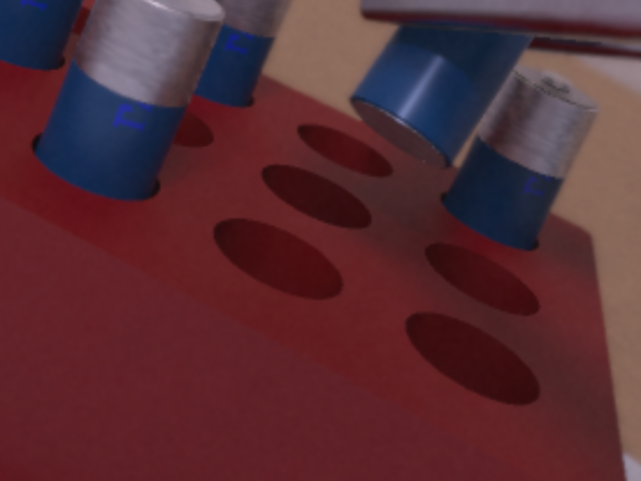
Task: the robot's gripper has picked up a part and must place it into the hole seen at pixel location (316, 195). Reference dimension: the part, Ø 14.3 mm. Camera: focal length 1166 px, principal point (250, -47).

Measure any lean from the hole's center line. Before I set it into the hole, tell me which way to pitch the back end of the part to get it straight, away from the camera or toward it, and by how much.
Toward the camera by 28°

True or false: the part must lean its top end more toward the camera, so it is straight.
True

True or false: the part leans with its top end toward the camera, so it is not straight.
False

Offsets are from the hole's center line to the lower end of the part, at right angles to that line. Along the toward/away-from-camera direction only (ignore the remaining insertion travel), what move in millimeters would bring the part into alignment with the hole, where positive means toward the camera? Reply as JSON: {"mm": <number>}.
{"mm": -13.1}

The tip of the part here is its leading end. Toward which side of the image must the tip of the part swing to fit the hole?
Right

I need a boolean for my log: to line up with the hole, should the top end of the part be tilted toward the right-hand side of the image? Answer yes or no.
no

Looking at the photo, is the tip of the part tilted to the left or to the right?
To the left.

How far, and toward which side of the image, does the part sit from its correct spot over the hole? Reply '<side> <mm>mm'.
right 6.0mm

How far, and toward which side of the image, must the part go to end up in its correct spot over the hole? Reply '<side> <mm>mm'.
left 6.0mm
